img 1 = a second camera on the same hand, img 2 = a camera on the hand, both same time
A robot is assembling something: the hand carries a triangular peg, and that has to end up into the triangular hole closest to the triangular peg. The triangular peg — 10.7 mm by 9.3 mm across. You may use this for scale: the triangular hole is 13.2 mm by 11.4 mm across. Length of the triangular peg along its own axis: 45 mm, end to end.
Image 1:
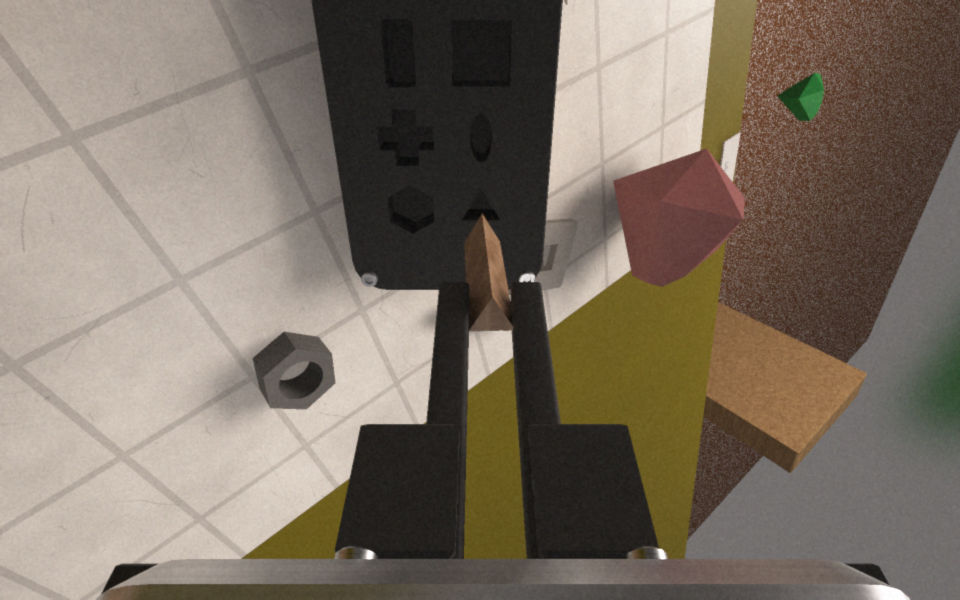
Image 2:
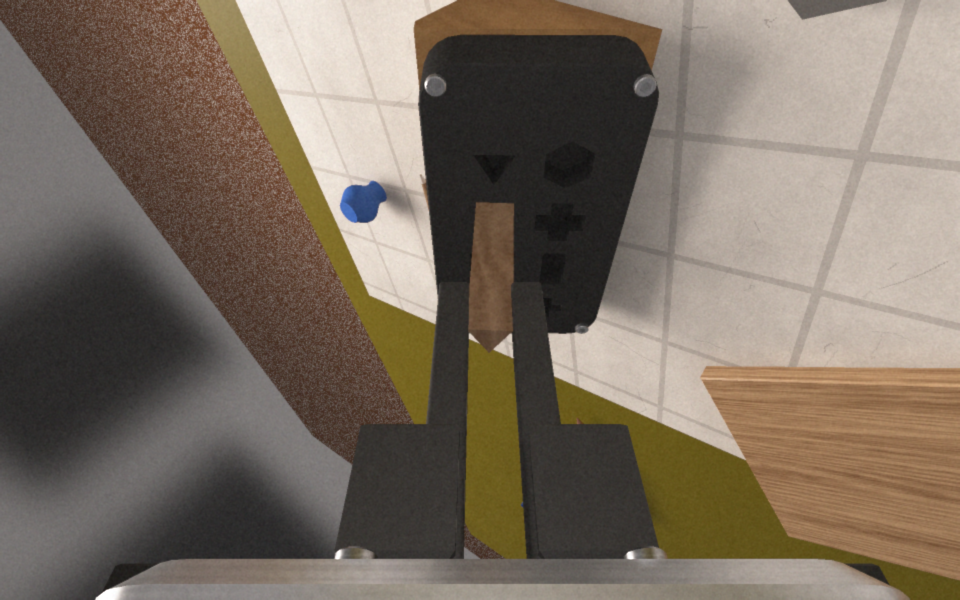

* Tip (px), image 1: (482, 232)
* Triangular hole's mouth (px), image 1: (481, 209)
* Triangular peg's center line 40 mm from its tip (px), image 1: (490, 307)
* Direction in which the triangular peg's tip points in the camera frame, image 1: [-0.05, -0.55, 0.84]
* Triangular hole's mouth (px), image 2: (494, 165)
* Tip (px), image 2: (494, 211)
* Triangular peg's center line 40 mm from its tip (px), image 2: (490, 320)
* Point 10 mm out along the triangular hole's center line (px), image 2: (494, 185)
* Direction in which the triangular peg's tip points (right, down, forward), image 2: [0.05, -0.77, 0.64]
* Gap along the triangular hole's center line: 20.3 mm
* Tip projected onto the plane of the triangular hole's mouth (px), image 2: (493, 169)
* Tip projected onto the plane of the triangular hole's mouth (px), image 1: (481, 206)
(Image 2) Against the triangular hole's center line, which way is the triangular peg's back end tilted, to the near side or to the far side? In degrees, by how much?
Near side, 0.2°
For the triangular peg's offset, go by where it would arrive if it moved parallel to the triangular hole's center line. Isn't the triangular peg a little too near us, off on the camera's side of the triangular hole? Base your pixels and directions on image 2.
No
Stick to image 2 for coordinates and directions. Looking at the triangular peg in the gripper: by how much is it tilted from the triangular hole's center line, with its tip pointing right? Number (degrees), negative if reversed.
+2.3
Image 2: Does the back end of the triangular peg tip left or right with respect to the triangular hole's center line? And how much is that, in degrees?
Left, 2.3°
